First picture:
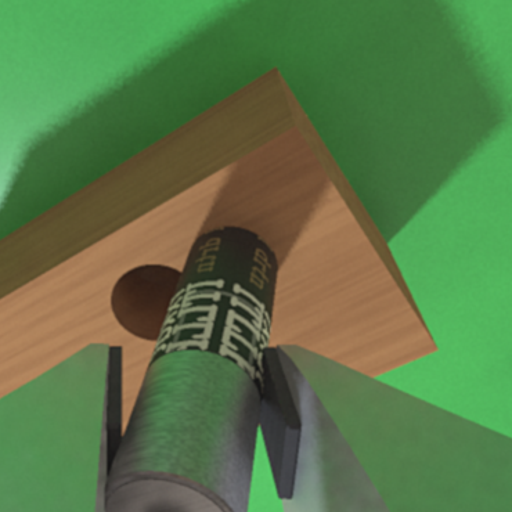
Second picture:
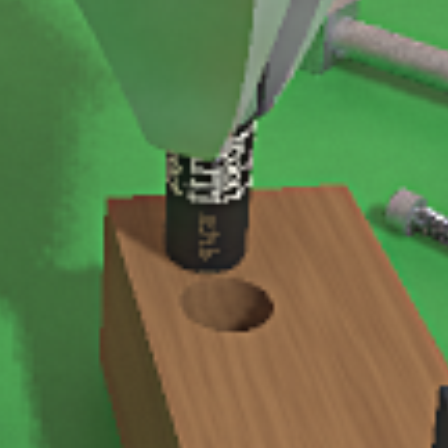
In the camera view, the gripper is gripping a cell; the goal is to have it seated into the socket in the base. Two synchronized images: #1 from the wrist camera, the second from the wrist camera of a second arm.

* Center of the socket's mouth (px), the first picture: (155, 303)
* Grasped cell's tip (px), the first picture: (232, 264)
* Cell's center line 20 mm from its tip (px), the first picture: (214, 340)
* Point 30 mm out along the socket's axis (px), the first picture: (137, 430)
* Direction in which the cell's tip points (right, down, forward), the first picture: [0.28, -0.44, 0.86]
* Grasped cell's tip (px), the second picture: (205, 247)
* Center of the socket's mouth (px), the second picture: (226, 304)
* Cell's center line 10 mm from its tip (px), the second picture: (207, 203)
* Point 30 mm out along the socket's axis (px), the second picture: (239, 148)
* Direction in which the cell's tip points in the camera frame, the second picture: [0.03, 0.82, 0.58]
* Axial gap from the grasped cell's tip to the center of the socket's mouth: 1 mm
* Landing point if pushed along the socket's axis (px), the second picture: (204, 252)
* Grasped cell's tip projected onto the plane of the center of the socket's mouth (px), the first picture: (232, 261)
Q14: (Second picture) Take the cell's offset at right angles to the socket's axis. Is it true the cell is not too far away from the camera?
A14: No
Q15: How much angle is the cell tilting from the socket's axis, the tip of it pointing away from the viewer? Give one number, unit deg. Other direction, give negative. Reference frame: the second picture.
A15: 8.2
